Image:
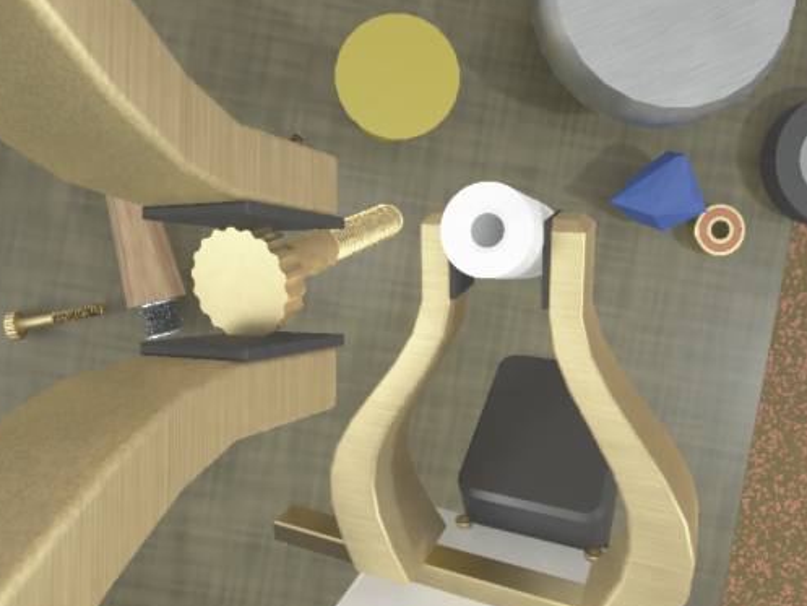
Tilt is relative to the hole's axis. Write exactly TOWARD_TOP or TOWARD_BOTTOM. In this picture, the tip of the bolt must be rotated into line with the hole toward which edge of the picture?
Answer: TOWARD_BOTTOM

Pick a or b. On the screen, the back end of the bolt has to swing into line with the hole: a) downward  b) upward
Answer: b

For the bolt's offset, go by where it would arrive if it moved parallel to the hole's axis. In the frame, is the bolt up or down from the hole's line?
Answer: It's down from the line in the frame.

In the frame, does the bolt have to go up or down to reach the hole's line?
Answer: It has to go up in the frame.

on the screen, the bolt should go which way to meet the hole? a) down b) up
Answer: b

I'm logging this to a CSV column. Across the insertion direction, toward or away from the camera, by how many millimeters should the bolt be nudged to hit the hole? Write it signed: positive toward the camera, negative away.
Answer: 7

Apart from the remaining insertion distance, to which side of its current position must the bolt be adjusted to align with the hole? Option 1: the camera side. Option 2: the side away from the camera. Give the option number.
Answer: 1

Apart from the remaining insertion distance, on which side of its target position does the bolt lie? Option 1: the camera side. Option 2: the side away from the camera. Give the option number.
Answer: 2
